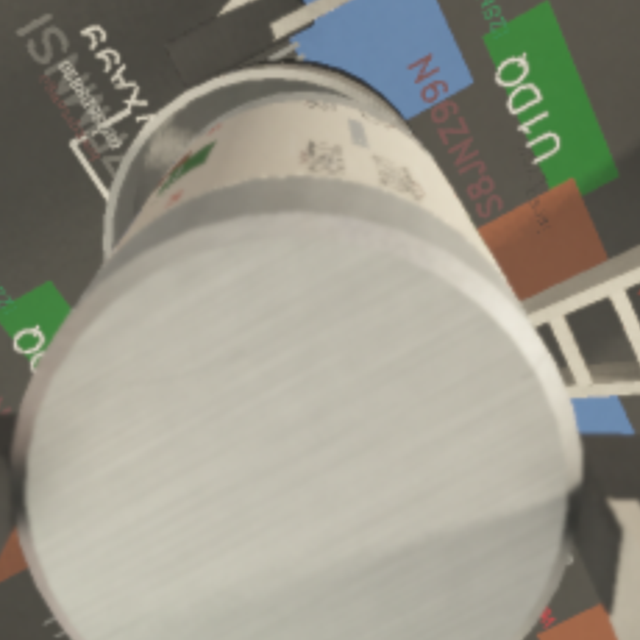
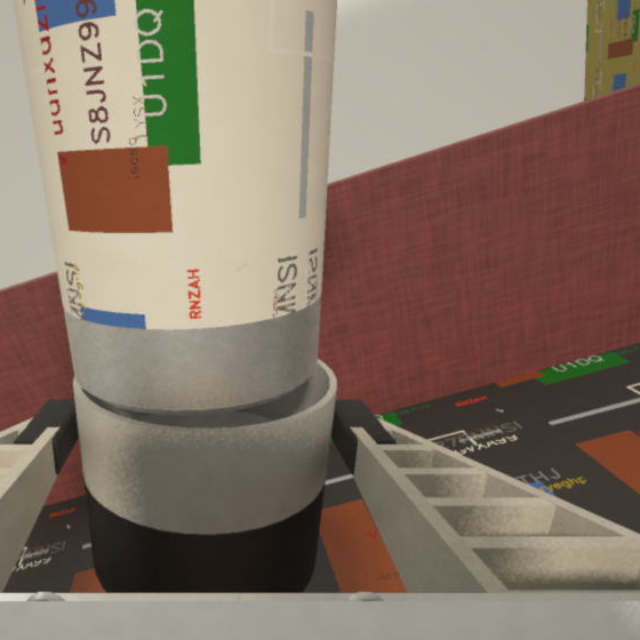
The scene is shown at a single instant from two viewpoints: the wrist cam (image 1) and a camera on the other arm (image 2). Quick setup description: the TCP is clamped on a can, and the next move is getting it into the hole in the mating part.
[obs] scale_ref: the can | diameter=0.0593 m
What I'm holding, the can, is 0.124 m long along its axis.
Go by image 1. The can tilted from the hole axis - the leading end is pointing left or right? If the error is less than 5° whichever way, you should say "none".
none
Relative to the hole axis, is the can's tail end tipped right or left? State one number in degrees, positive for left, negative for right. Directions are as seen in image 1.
-2
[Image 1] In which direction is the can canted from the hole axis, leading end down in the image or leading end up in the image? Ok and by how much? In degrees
Up, 2°
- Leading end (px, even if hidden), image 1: (305,250)
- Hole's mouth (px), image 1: (276,249)
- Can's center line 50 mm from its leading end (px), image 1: (303,317)
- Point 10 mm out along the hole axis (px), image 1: (273,258)
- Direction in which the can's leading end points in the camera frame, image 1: [-0.01, -0.36, 0.93]
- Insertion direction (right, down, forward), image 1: [0.02, -0.33, 0.94]
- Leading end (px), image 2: (196,366)
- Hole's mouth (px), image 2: (205,372)
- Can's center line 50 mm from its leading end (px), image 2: (184,141)
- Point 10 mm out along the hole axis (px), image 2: (205,336)
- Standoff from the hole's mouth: 0.0038 m
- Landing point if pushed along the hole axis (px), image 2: (196,380)
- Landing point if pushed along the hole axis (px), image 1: (306,247)
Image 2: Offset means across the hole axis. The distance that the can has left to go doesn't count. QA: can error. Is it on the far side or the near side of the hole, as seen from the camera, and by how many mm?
Near side, 5.4 mm
